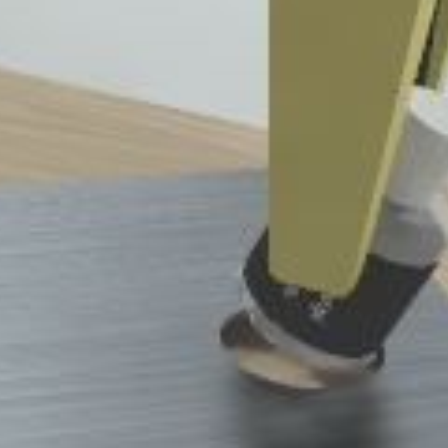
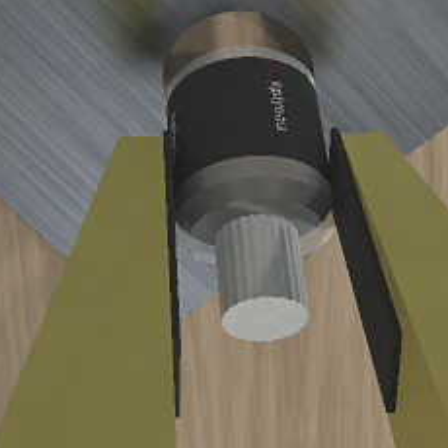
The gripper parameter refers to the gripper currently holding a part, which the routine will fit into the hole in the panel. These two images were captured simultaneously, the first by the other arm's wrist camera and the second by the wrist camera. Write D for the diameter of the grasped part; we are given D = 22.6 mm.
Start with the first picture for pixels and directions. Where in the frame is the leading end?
(300, 321)

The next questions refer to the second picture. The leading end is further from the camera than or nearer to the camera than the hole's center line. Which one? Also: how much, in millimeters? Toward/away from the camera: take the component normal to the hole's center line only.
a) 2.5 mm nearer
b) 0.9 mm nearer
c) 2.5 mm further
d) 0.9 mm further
b

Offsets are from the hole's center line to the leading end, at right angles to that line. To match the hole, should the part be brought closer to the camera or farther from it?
Farther

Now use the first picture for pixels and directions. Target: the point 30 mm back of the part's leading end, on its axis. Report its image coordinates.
(407, 161)

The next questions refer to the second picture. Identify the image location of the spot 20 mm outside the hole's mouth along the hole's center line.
(250, 148)

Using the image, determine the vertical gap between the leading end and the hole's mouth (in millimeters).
3.5 mm

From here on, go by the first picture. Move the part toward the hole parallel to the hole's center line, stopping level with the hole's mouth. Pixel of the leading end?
(297, 343)

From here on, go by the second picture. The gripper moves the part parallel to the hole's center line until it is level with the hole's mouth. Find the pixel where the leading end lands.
(237, 75)

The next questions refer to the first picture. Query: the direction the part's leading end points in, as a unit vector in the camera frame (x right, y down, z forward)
[-0.44, 0.77, 0.47]

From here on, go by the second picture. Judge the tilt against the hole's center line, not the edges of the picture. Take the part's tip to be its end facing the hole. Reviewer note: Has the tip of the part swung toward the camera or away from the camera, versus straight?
The tip has swung 21.1° toward the camera.

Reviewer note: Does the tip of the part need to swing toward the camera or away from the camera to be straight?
The tip needs to swing 21.1° away from the camera.

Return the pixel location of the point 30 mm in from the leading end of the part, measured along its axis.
(258, 259)

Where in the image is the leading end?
(239, 86)

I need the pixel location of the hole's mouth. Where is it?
(238, 80)

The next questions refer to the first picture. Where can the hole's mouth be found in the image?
(302, 344)

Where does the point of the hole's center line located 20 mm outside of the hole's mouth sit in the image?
(323, 220)
